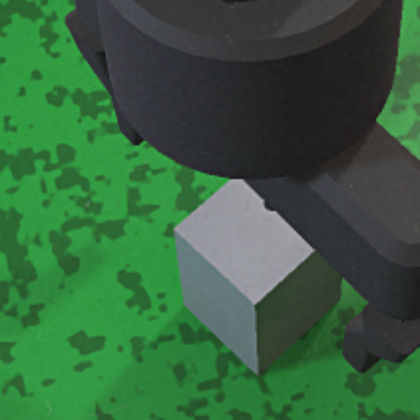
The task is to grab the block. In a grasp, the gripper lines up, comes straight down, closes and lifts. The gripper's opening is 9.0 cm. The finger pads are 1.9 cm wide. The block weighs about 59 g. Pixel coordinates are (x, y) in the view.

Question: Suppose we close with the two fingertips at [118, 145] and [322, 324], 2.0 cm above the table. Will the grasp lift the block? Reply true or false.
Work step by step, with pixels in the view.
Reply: Way in: clear.
The fingers overlap it by 3.4 cm from their tips.
Width at the pads: 3.3 cm
Once gripped, the pads press on it head-on.
Weight: about 59 g
Center of mass: [260, 265], 0.1 cm horizontally from the middle of where it's gripped
The pads can hold that.
Answer: true
